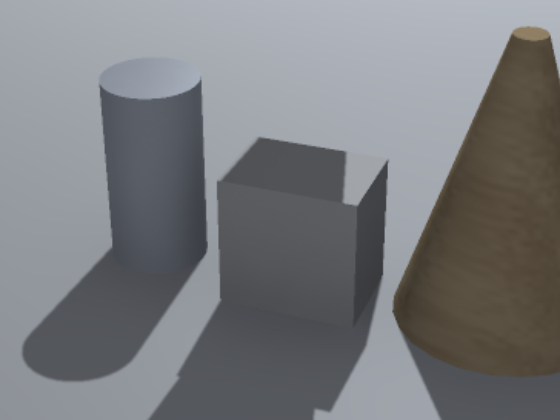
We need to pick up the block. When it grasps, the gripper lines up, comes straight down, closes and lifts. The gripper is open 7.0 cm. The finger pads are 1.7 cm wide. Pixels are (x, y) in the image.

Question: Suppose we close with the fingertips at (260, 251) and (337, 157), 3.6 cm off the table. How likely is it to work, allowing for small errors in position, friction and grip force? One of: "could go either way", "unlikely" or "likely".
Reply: likely
